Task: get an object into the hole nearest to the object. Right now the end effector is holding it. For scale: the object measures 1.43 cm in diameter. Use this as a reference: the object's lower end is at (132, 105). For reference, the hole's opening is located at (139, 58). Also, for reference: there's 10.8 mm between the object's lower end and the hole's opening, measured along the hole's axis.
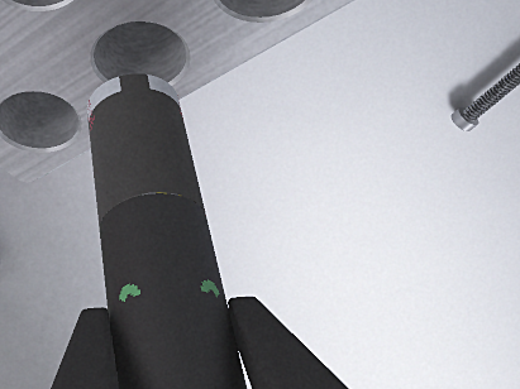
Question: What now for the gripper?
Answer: Swing the object's rear end 7° left, pivoting on its leading end. Shift the object 1.2 mm right. Then slide it straight in.
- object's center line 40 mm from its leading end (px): (173, 349)
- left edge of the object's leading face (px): (86, 109)
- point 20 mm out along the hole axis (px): (141, 151)
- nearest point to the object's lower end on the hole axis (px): (140, 105)
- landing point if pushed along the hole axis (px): (132, 58)
